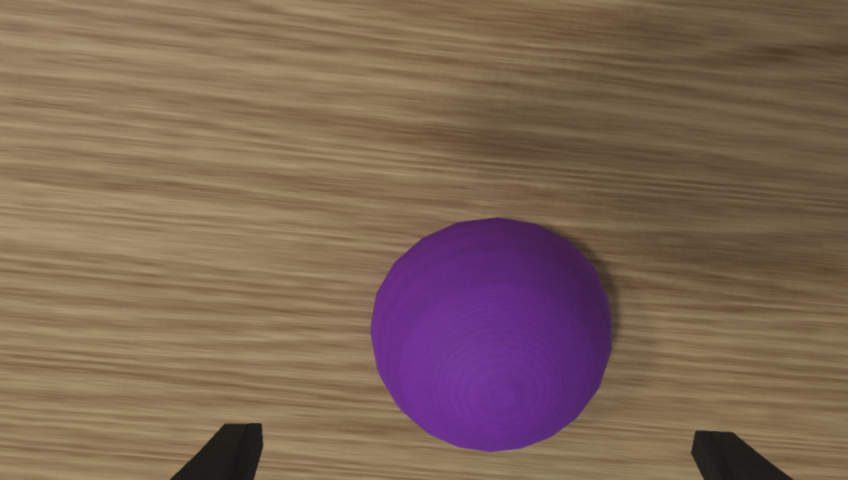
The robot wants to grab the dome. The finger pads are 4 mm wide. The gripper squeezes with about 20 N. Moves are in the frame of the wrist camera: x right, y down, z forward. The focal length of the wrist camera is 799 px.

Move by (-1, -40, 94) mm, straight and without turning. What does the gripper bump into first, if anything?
The table

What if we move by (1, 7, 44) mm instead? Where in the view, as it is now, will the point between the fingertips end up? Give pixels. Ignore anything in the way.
(467, 417)

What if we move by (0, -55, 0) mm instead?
(478, 50)
